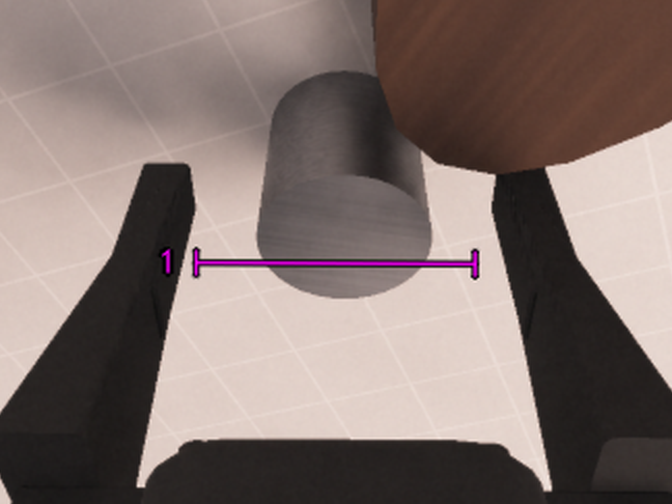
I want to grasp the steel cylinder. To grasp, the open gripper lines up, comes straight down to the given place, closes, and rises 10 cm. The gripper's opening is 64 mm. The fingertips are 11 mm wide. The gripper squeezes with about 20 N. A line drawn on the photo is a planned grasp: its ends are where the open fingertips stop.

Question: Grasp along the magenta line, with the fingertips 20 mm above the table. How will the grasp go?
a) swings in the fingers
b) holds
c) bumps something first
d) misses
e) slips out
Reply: e
